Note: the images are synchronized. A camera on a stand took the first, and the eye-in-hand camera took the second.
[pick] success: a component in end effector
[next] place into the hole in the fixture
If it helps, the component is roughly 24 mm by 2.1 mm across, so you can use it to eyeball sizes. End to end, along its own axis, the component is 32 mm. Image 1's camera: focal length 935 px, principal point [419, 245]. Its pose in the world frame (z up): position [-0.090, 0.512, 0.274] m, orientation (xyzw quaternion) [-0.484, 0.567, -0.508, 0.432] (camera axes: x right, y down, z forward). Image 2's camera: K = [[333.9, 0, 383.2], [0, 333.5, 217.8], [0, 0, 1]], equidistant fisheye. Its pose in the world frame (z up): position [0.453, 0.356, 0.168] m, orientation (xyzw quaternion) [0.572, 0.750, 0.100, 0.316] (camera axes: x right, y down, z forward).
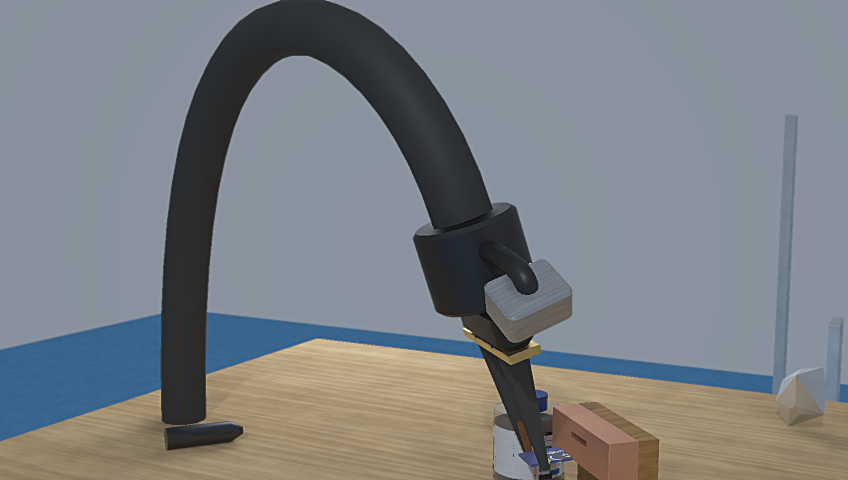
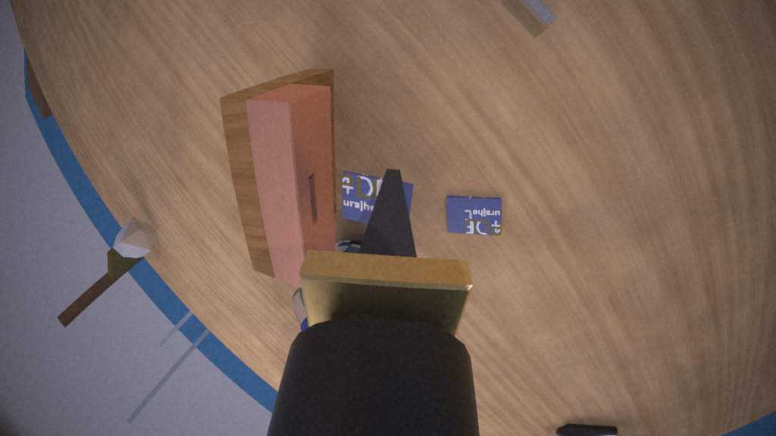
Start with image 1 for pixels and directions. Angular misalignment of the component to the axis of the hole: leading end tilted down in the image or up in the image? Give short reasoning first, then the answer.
Leading end at [566, 453]
30 mm back along its center line: [526, 459]
If it were straight, that would be at [527, 456]
The difference has a component of 2.9 px down in the image
At about 1.44 px/mm, that's 2.9 / 1.44 = 2.0 mm
Its back end leans asin(2.0 / 30) = 4° that way, so its leading end points up in the image
Final answer: up
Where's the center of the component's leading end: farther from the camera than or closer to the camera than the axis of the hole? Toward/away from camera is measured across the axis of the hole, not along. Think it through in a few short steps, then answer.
Image 1: leading end at [566, 453], hole at [578, 439]
Image 2: leading end at [342, 194], hole at [313, 200]
Let g be the gap along the axis, d the offset away from image 1's camera, and s the offset downward in image 1
s ≈ 9.2 mm
In image 1 it looks 10.2 mm out along the axis: 0.91 g + 0.41 d = 10.2
In image 2 it looks -5.9 mm across the axis (down is positive): 0.56 d - 0.83 s = -5.9
Solving: g = 9.8 mm, d = 3.1 mm
Final answer: farther
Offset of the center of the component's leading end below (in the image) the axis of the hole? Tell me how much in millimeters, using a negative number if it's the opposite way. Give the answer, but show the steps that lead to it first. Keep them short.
Leading end at [566, 453], hole at [578, 439]
Gap along the axis ≈ 9.8 mm
Pushed straight in, it lands at [578, 452]
Its miss has a component of 13.0 px down in the image
Scale that way ≈ 1.42 px/mm
Offset = 13.0 / 1.42 = 9.2 mm
Final answer: 9.2
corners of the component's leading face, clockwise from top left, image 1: [559, 446], [572, 457], [572, 460], [559, 449]
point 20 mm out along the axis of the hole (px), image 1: [552, 441]
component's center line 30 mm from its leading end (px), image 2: [406, 208]
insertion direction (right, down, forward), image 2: [-0.93, -0.24, 0.27]
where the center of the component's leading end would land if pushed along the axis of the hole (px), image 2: [324, 190]
